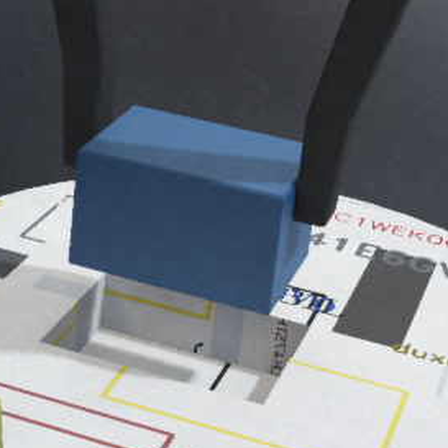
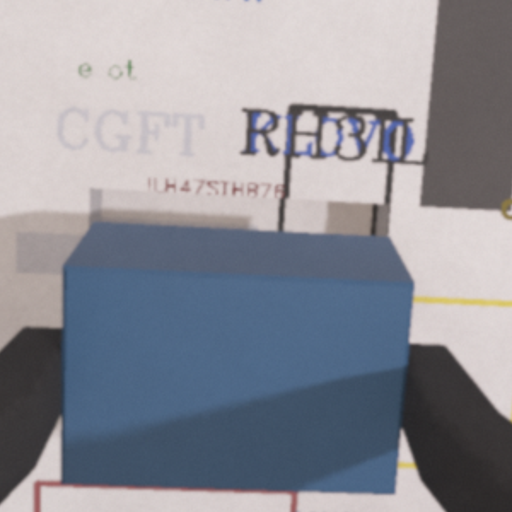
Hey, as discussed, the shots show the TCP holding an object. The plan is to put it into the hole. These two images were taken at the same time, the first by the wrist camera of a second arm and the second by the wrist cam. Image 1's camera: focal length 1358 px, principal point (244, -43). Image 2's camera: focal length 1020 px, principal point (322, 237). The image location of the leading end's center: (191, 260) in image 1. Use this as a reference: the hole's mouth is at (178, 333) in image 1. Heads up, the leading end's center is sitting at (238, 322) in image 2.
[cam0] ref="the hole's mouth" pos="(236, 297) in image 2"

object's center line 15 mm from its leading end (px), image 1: (198, 191)
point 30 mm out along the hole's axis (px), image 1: (193, 196)
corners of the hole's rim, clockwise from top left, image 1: (106, 271), (309, 325), (263, 405), (38, 341)
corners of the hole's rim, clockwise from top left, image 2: (89, 187), (389, 204), (373, 400), (86, 389)
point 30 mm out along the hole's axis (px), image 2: (231, 364)
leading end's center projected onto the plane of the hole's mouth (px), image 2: (240, 291)
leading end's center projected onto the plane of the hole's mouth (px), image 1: (183, 331)
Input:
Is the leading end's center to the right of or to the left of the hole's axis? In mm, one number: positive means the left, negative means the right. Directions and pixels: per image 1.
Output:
-0.9
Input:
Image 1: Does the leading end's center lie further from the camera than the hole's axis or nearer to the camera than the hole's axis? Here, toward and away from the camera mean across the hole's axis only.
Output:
further
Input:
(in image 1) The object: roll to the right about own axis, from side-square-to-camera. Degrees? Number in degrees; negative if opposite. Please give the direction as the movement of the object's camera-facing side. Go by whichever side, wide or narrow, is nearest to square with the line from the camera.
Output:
-17
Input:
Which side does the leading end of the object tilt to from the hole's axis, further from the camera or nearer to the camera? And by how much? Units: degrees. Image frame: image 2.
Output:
0 degrees
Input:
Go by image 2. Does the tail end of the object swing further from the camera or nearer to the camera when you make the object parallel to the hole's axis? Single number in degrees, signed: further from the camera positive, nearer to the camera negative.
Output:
0
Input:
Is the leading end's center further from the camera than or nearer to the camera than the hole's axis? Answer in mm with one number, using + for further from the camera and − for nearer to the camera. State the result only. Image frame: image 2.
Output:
-1.1
